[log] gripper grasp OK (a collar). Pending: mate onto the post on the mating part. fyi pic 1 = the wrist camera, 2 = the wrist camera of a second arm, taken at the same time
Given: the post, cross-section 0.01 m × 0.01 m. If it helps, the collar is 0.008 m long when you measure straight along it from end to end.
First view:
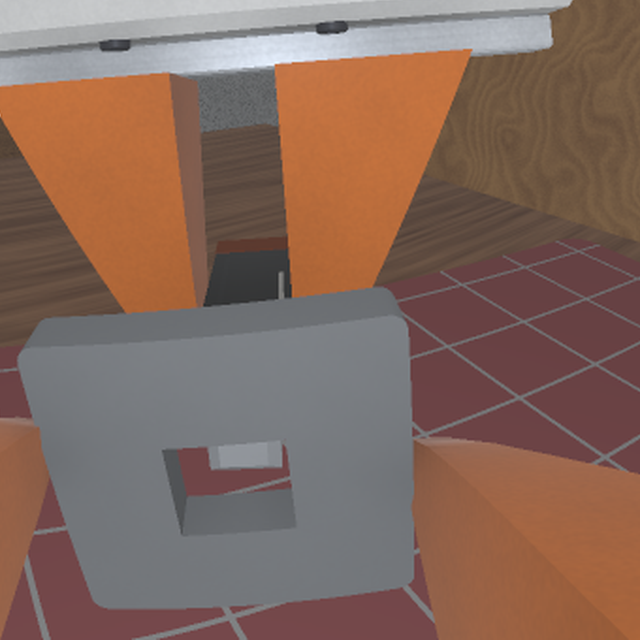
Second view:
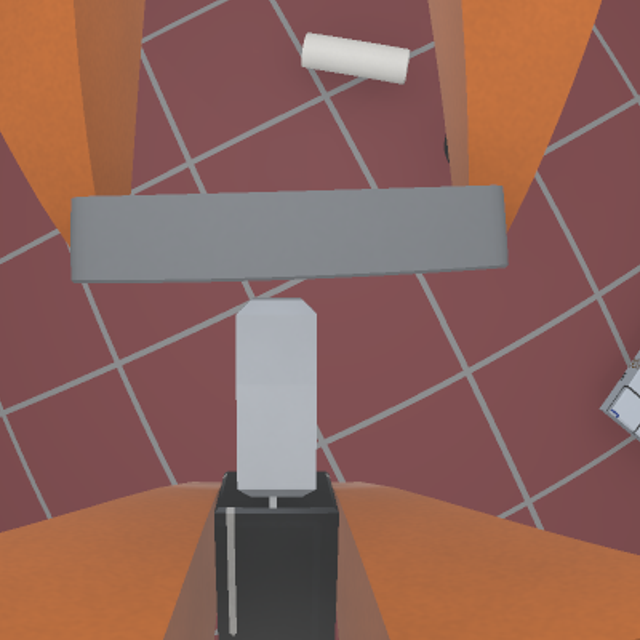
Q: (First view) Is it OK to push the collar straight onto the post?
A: Not yet. Twist the collar 2° clockwise, as seen from its rear end. Then slide it straight on.
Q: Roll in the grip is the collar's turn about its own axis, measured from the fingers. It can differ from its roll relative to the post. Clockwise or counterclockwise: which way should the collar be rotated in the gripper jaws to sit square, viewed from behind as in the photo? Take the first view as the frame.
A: Clockwise
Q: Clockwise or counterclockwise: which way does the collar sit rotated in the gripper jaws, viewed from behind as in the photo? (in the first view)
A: Counterclockwise
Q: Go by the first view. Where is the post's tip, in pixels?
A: (242, 448)
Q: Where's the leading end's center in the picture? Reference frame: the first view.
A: (233, 452)
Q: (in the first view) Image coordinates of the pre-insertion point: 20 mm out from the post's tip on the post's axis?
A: (234, 546)
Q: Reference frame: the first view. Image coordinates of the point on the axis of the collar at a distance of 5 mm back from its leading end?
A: (232, 475)
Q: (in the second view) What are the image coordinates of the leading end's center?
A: (284, 278)
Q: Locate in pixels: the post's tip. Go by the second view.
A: (276, 299)
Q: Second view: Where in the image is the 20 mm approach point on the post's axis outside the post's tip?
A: (276, 149)
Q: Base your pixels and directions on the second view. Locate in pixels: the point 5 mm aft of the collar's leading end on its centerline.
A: (283, 240)
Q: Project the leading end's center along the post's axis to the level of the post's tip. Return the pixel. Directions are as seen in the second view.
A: (284, 299)
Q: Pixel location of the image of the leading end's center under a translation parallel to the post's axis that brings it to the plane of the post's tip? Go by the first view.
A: (234, 441)
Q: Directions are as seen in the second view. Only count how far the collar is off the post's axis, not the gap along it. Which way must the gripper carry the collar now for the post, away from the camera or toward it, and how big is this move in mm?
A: Away from the camera, 1.2 mm.
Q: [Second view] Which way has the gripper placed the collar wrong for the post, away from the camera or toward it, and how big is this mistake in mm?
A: Toward the camera, 1.2 mm.
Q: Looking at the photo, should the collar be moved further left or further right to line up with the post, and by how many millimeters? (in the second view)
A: Further left, 1.0 mm
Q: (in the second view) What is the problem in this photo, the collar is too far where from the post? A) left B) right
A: B
